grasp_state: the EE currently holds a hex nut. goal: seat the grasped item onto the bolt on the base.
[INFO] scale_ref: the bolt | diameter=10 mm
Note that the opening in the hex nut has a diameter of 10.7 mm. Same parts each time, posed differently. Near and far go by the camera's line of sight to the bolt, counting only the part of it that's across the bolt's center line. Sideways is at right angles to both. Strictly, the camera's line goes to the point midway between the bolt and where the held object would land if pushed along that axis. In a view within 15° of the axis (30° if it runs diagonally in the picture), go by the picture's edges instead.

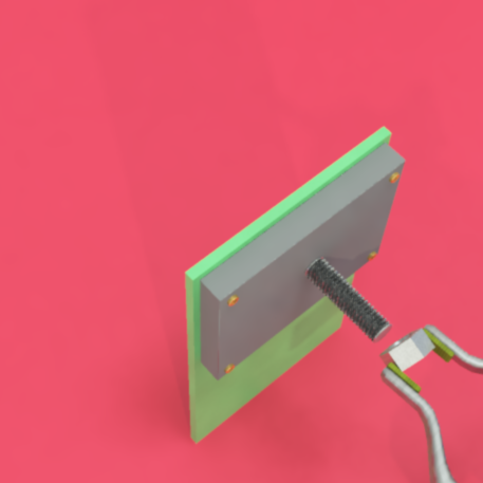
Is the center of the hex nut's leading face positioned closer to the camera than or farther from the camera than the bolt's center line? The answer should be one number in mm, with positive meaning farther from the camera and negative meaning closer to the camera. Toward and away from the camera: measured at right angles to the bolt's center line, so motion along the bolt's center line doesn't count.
+1.0
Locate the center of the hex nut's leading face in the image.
(399,341)
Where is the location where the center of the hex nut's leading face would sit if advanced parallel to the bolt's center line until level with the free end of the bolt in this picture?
(388,330)
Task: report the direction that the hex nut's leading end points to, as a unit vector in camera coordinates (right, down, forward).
[-0.56, -0.82, 0.12]

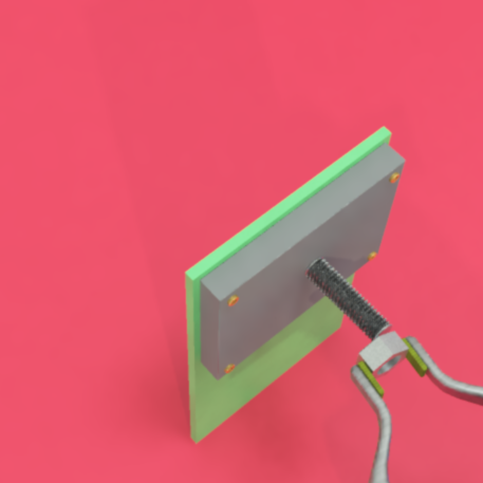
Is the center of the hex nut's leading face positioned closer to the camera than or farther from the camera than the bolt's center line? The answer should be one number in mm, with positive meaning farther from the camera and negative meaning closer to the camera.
-2.4
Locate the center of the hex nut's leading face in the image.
(374,346)
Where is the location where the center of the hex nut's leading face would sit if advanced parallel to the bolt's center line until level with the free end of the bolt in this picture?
(371,343)
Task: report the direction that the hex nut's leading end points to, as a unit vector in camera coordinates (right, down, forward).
[-0.53, -0.71, 0.45]

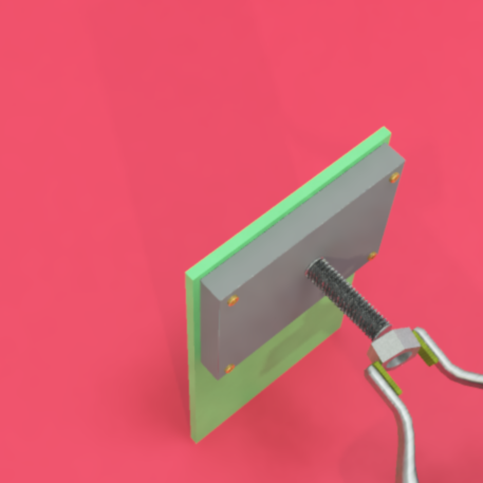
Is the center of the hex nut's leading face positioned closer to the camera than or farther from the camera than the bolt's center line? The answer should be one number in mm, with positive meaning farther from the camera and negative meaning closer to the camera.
+1.3
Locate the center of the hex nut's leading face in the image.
(387,340)
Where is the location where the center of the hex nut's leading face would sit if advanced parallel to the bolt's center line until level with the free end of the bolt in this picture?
(382,335)
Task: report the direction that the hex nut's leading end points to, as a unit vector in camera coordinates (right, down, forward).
[-0.42, -0.78, 0.47]

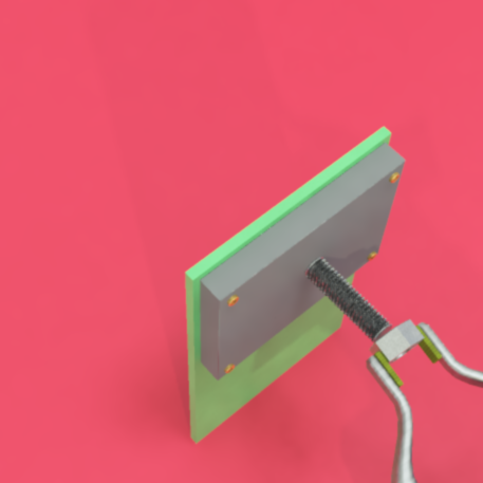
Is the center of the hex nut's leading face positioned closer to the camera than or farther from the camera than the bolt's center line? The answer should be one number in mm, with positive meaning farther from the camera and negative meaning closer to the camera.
-3.2
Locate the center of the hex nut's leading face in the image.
(389,334)
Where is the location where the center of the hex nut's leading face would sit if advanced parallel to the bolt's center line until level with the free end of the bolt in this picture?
(384,330)
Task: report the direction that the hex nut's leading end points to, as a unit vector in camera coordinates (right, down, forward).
[-0.56, -0.77, 0.30]

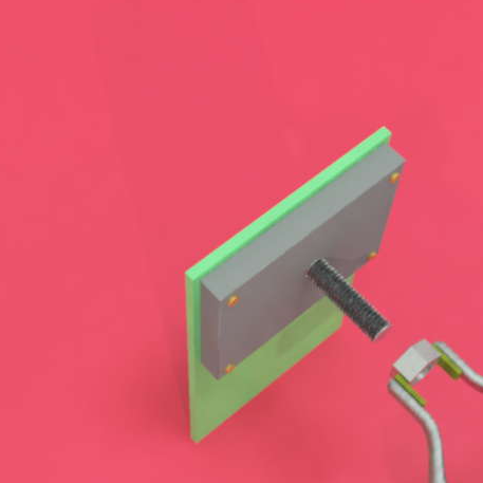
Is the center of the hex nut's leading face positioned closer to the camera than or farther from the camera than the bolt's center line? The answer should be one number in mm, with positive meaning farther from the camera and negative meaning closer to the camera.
0.0
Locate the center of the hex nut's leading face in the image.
(406,356)
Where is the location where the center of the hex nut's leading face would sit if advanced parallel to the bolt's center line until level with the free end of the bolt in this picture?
(383,334)
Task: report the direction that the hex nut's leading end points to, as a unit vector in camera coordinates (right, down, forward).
[-0.64, -0.65, 0.41]

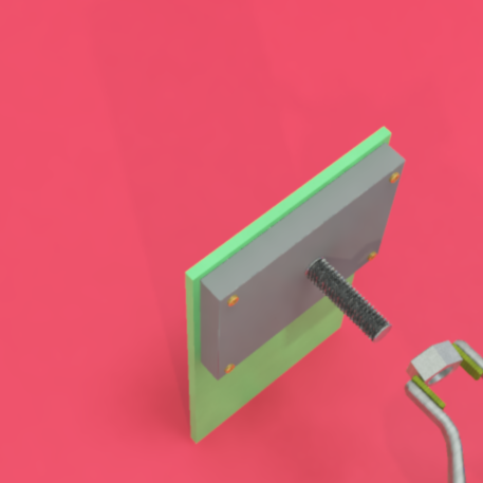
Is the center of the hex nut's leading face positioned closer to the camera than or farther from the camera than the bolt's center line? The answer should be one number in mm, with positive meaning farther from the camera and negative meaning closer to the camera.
-8.8
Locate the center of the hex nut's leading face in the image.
(426,355)
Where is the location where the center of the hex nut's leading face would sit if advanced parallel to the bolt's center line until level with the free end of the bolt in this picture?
(390,319)
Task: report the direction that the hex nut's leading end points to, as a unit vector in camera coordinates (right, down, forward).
[-0.49, -0.76, 0.44]

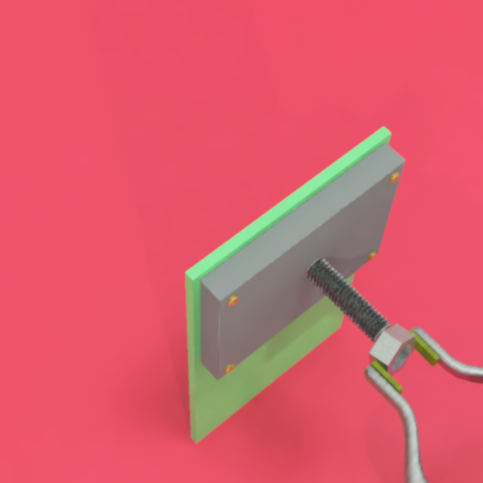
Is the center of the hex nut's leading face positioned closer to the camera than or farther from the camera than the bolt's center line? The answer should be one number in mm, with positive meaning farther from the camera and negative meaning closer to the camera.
-0.3
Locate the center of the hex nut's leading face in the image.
(382,344)
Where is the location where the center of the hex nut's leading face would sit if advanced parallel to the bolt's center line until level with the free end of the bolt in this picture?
(377,339)
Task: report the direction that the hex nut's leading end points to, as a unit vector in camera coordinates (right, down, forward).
[-0.70, -0.48, 0.53]

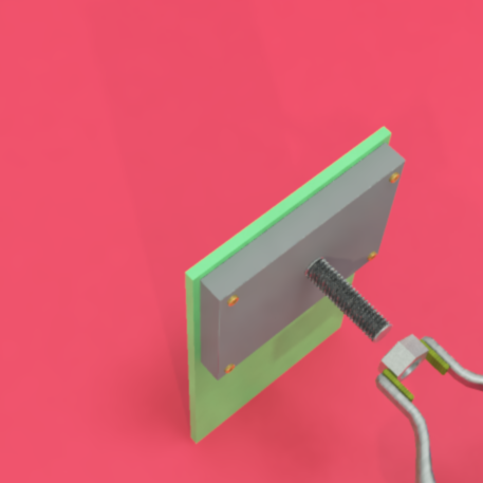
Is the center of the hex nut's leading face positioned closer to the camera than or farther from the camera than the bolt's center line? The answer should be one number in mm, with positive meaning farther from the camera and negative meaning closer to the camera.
+3.9
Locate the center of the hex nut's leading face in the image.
(394,351)
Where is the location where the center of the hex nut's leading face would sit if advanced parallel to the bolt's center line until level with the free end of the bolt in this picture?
(381,339)
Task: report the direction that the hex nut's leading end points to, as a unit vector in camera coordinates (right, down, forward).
[-0.64, -0.65, 0.41]
